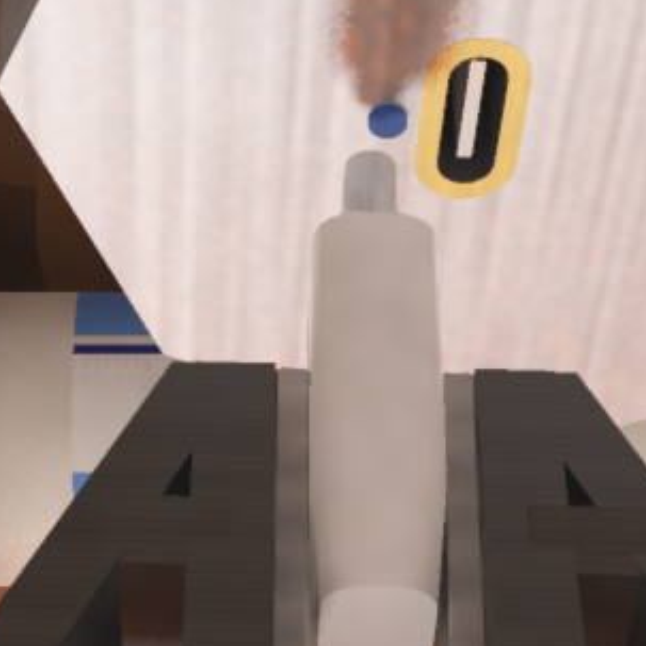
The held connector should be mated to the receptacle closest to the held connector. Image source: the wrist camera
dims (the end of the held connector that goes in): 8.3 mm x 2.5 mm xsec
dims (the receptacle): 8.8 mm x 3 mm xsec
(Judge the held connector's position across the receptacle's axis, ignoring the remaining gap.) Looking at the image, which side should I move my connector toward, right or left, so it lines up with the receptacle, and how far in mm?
Right, 5.5 mm

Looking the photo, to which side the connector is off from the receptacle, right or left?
Left

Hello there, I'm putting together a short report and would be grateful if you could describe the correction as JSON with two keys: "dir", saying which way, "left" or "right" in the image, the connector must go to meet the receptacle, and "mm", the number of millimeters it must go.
{"dir": "right", "mm": 5.5}

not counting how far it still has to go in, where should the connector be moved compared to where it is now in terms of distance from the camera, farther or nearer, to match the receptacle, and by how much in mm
farther, 1.0 mm

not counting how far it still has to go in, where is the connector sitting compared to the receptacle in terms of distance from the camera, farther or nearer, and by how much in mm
nearer, 1.0 mm

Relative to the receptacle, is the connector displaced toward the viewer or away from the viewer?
Toward the viewer

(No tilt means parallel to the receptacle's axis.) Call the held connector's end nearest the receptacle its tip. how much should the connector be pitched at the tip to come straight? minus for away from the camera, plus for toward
+2°

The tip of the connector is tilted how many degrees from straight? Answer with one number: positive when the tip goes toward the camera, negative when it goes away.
-2°

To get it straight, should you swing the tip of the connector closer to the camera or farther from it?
closer
